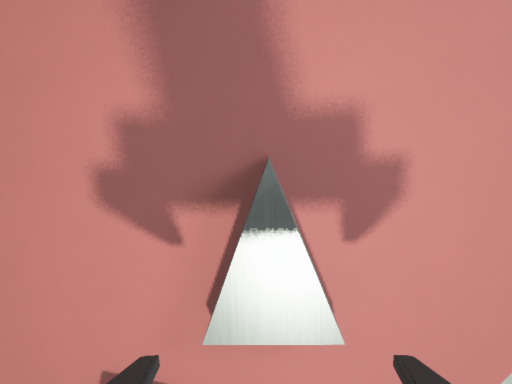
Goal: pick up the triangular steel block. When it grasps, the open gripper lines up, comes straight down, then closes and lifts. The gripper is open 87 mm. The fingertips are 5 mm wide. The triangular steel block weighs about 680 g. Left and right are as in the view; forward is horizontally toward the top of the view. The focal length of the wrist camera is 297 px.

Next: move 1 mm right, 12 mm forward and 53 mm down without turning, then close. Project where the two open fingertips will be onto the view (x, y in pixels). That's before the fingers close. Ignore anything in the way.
(195, 268) and (355, 265)

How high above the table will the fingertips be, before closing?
10 mm

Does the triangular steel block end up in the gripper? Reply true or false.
true

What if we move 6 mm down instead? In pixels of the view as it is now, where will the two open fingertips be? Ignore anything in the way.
(165, 348) and (385, 347)
